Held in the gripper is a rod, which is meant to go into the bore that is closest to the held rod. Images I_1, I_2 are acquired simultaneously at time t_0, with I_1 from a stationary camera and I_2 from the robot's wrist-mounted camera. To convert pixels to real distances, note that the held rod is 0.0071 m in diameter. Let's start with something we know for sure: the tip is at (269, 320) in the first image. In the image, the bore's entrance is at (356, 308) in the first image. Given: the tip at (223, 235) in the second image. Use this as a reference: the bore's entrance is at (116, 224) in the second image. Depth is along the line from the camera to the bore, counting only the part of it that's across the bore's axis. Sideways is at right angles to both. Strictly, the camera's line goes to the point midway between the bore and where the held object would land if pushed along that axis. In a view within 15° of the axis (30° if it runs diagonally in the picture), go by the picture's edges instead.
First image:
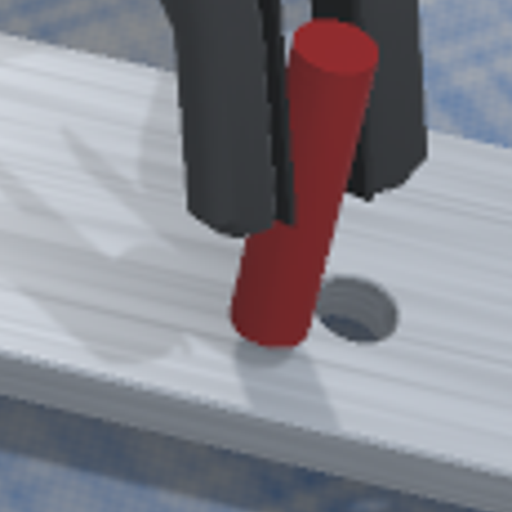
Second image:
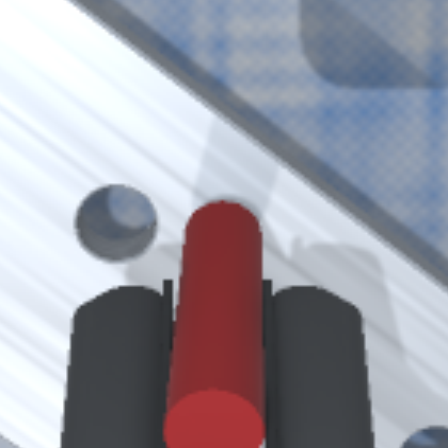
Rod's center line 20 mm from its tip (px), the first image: (312, 143)
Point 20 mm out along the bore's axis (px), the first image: (408, 156)
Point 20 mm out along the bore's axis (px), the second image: (105, 310)
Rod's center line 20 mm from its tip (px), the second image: (217, 353)
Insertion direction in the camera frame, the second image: [-0.03, -0.23, 0.97]
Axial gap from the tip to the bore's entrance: 2.6 mm
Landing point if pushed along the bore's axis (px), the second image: (222, 226)
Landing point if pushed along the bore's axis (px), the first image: (263, 339)
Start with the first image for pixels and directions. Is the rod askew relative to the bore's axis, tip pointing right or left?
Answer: Right
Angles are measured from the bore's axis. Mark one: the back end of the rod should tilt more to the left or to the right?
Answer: right
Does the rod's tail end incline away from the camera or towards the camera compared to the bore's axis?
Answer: Away
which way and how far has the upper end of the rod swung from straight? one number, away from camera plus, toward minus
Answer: +7°
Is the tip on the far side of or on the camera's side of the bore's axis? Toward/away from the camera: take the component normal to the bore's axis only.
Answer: Camera's side
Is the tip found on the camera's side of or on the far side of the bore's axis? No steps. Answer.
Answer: Camera's side
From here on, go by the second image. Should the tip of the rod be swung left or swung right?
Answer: It should be swung left.
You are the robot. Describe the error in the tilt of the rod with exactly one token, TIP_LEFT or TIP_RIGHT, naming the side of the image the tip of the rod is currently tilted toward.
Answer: TIP_RIGHT
